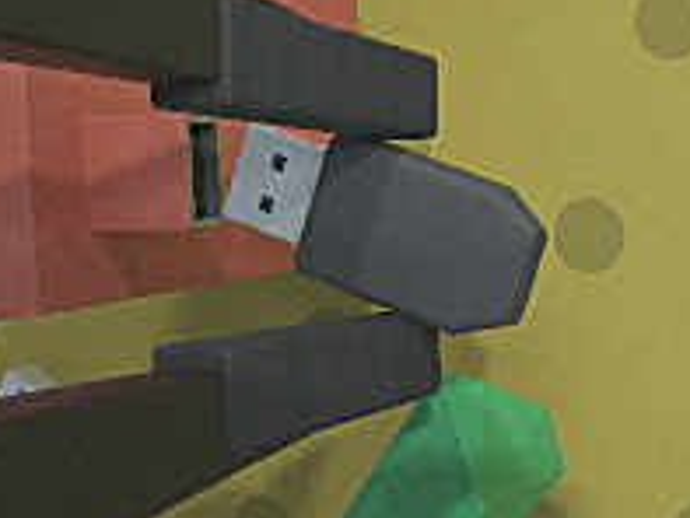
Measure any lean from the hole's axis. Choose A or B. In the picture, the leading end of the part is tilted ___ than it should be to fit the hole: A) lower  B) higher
B
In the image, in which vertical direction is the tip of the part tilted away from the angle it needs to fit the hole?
Up
